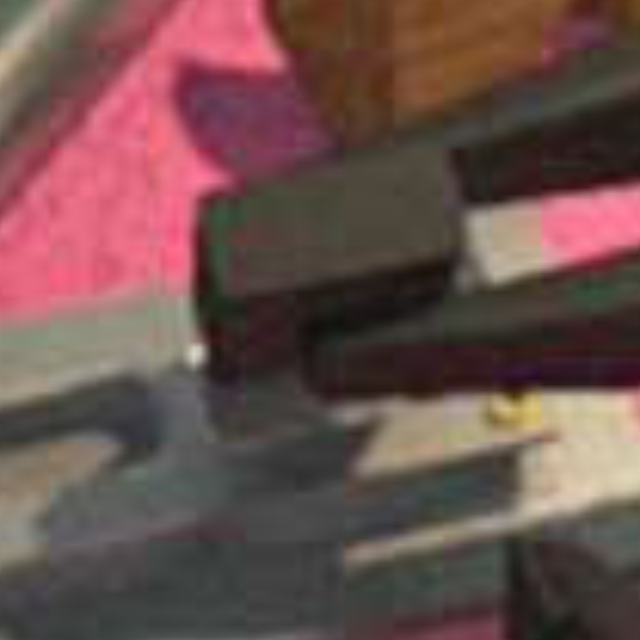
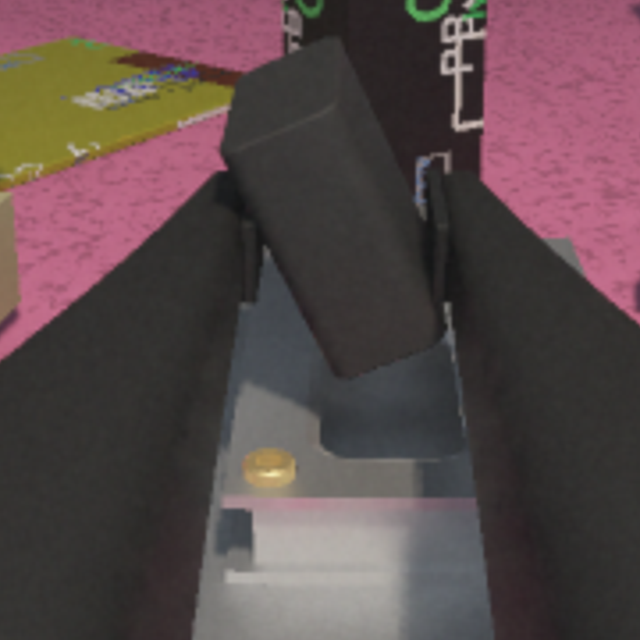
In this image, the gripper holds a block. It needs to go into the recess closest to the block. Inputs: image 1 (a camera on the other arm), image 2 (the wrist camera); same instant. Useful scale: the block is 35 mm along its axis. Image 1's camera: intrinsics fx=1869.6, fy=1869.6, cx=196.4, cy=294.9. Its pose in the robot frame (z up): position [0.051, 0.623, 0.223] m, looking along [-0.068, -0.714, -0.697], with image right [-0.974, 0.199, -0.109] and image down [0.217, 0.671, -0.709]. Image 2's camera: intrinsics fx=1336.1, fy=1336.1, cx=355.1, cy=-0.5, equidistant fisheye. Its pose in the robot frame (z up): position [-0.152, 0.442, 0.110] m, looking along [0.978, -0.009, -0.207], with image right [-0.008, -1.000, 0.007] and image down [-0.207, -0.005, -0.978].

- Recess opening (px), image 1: [324, 370]
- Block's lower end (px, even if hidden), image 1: [313, 317]
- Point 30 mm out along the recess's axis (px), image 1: [311, 222]
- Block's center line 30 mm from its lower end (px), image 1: [329, 233]
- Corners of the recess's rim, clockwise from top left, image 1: [190, 353], [426, 300], [464, 389], [217, 445]
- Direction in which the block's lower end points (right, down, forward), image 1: [-0.01, 0.37, 0.93]
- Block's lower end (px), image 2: [387, 305]
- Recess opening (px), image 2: [390, 385]
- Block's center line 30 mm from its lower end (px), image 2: [296, 118]
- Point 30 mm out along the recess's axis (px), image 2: [393, 187]
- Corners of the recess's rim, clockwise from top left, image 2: [323, 328], [449, 327], [469, 452], [319, 452]
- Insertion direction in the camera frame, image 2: [-0.01, 0.98, 0.21]
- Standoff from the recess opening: 12 mm
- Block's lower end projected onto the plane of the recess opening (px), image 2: [386, 381]
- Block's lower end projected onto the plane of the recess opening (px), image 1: [318, 374]
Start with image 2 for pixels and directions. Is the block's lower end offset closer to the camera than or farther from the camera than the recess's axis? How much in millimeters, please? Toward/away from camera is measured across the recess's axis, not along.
Farther, 1 mm
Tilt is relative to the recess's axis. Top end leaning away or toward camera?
toward
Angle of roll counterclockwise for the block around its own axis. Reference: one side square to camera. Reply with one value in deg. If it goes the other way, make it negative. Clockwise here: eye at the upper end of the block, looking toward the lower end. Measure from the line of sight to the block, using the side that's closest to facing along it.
-10
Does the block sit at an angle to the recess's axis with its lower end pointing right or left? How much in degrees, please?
Right, 24°
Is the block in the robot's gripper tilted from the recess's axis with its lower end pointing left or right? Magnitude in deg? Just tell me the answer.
Right, 24°
